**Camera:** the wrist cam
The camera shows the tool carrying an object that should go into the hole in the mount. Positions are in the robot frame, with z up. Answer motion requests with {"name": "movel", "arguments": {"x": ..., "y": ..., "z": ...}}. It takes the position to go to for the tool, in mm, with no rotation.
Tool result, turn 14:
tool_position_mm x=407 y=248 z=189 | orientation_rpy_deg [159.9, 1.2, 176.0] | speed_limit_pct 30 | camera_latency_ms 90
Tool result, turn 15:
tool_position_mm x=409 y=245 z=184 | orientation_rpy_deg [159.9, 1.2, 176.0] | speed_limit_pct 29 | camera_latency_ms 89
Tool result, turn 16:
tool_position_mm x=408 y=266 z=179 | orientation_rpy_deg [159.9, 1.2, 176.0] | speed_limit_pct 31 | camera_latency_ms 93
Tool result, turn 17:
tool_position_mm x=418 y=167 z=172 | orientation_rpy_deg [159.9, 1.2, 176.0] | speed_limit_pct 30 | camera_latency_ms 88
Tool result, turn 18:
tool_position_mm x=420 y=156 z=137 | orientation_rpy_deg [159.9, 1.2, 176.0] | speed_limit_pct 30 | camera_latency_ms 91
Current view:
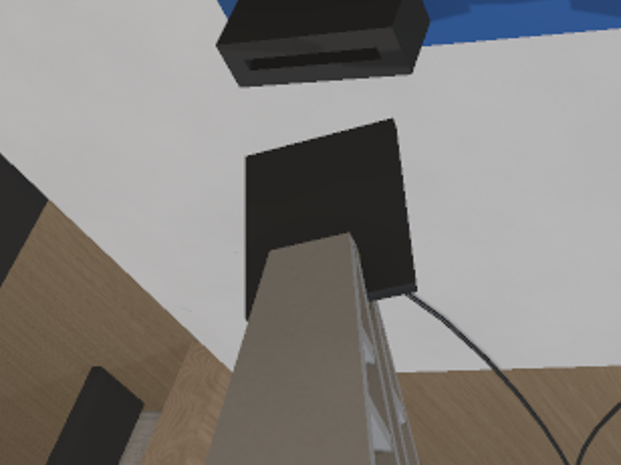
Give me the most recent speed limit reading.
30%

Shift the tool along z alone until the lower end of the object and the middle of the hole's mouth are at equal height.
{"name": "movel", "arguments": {"x": 420, "y": 156, "z": 122}}

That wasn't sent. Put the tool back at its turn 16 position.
{"name": "movel", "arguments": {"x": 408, "y": 266, "z": 179}}
